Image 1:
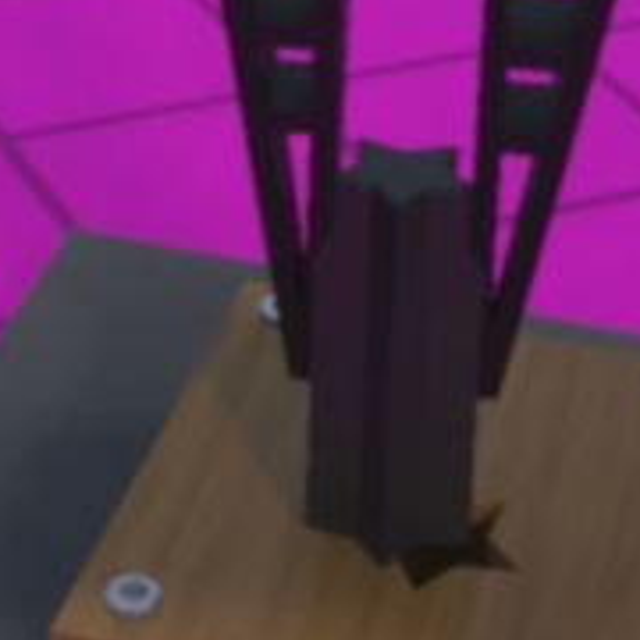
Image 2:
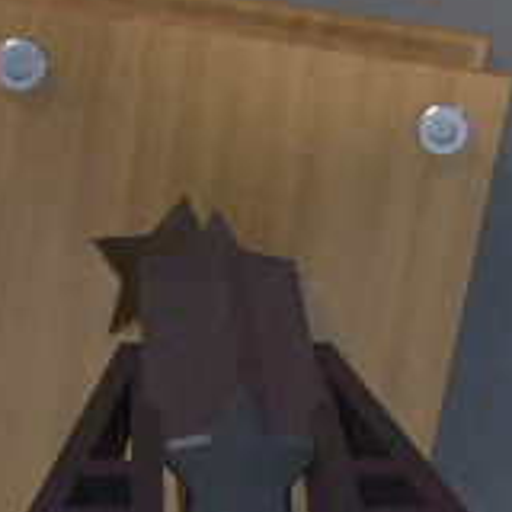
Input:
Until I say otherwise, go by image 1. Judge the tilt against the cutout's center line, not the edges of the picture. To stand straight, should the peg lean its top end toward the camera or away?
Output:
toward

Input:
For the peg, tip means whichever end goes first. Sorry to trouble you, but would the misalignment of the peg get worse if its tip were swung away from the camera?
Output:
No

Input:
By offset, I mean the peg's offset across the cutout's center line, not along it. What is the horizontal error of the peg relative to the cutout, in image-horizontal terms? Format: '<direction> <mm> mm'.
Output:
left 4.1 mm

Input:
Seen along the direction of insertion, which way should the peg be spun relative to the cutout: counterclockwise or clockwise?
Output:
It should be spun clockwise.

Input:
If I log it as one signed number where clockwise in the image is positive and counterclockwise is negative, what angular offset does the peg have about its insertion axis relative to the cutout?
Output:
-9°

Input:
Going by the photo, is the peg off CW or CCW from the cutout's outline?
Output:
It's off 9° CCW.
